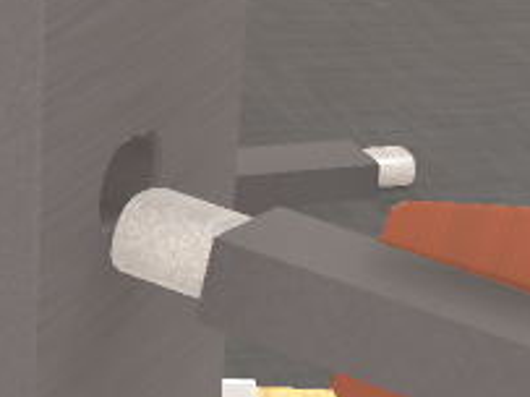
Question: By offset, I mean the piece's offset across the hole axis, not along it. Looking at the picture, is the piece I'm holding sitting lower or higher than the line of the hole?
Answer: lower

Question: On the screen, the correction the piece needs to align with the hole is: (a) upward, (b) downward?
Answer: (a) upward

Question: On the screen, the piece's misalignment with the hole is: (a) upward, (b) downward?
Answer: (b) downward

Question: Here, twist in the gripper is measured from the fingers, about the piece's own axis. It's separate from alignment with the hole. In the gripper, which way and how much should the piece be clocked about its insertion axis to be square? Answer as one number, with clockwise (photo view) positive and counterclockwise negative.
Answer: 17°

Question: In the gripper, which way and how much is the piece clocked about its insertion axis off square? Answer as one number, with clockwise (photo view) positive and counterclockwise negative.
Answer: -17°

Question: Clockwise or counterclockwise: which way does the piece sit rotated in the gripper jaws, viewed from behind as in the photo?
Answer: Counterclockwise

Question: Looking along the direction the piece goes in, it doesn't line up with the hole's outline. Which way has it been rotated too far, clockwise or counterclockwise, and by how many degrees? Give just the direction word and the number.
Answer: clockwise 8

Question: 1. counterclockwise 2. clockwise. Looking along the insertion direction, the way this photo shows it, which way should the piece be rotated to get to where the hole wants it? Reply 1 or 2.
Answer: 1

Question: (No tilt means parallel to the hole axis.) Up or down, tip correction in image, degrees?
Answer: Down 6°

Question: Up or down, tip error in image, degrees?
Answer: Up 6°

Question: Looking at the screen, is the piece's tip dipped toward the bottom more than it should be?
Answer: No

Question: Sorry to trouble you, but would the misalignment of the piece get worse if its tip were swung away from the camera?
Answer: No

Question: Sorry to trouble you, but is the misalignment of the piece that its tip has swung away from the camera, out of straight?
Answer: No

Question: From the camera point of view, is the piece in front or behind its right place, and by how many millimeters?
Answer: Behind, 1.4 mm

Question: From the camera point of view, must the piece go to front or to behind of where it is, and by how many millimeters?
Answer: To front, 1.4 mm

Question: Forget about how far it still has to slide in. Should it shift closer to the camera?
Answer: Yes
